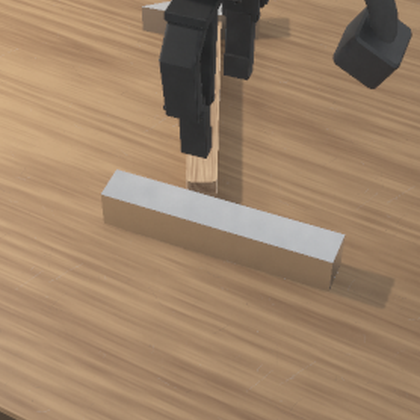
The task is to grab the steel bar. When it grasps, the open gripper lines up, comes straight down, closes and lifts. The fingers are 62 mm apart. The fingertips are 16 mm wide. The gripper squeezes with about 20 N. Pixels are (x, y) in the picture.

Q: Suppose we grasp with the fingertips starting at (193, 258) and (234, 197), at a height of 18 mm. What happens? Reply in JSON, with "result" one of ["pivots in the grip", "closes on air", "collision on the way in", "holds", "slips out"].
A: {"result": "holds"}
